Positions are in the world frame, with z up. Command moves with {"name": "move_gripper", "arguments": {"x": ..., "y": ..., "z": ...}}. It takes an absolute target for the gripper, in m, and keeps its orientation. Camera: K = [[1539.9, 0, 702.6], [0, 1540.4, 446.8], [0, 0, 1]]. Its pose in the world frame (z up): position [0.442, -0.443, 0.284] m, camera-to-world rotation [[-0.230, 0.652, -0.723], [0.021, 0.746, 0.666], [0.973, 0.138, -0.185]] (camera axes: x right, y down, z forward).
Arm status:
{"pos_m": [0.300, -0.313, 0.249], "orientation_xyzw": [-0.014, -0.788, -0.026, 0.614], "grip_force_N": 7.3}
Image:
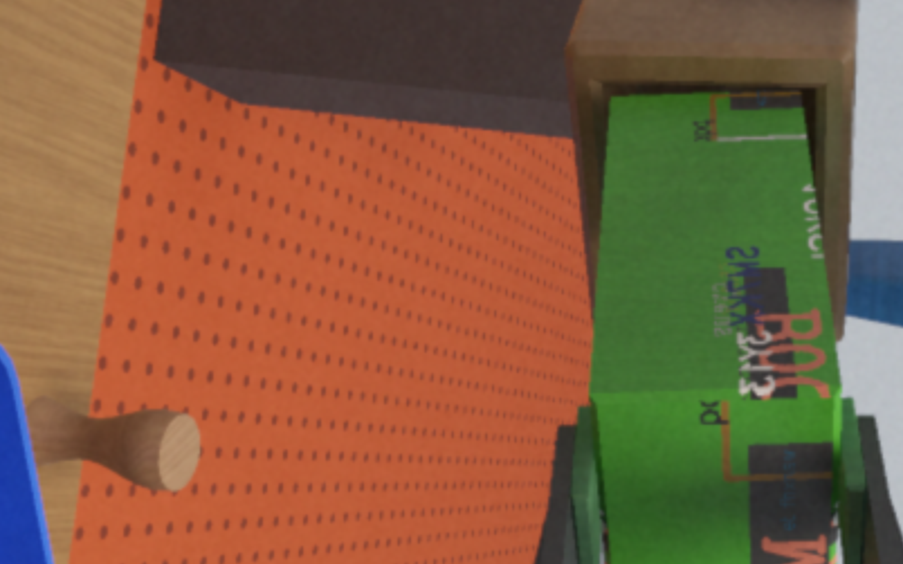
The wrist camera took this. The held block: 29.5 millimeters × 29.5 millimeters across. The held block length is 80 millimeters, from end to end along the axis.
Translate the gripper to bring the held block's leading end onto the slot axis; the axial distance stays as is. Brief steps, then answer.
Now at [0.300, -0.313, 0.249]
Move by [0.000, 0.003, 0.000]
x: 0.300 + 0.000 = 0.300
y: -0.313 + 0.003 = -0.310
z: 0.249 + 0.000 = 0.249
Final answer: {"name": "move_gripper", "arguments": {"x": 0.300, "y": -0.310, "z": 0.249}}
